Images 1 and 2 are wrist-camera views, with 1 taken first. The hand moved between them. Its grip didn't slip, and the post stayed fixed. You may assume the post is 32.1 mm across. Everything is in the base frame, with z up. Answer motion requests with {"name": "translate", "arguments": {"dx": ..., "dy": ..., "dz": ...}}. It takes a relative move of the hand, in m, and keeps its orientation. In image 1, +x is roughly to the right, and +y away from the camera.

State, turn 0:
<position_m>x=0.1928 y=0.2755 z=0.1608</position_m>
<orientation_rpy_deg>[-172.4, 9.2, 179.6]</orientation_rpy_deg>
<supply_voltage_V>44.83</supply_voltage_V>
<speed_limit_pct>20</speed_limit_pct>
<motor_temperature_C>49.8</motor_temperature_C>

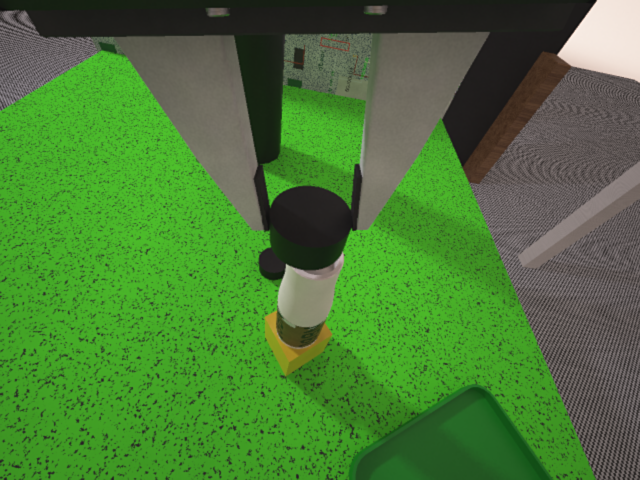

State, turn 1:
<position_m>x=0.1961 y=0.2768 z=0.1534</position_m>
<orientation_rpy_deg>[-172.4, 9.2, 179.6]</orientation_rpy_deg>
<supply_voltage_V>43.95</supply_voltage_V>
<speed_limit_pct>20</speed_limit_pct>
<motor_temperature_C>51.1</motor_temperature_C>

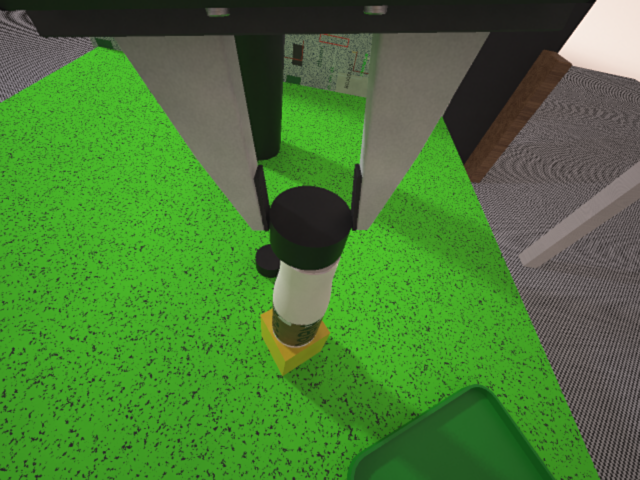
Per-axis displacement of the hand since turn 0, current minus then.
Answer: x=0.0033 y=0.0013 z=-0.0074
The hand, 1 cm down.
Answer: {"name": "translate", "arguments": {"dx": 0.0000, "dy": 0.0000, "dz": -0.0100}}
